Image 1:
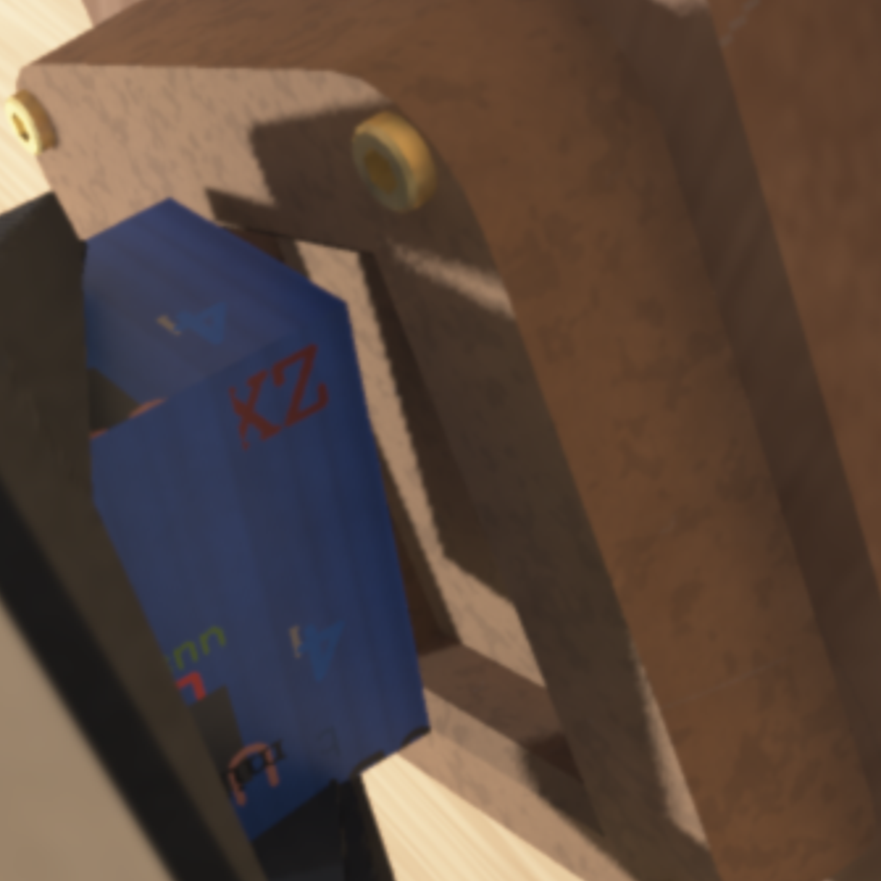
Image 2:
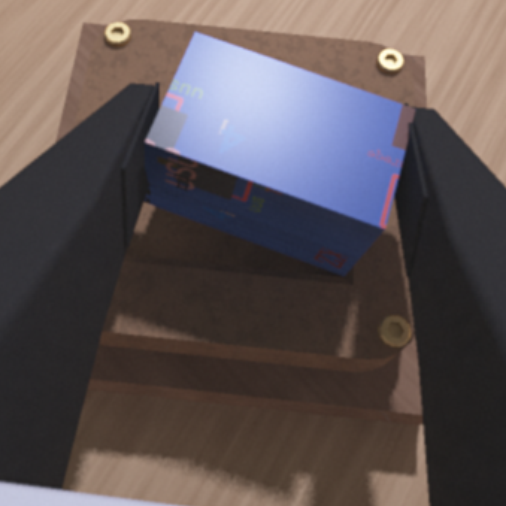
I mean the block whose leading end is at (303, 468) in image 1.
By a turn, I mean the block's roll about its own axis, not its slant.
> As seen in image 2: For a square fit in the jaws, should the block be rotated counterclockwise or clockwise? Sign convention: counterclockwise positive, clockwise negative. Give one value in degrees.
13

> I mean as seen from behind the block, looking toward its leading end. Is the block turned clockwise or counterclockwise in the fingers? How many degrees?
clockwise, 13°

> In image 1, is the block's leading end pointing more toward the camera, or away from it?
away

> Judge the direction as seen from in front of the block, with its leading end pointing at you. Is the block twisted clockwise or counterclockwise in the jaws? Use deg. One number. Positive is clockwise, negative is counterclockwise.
-13

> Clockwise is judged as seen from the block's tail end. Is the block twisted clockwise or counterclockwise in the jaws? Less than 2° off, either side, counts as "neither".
clockwise
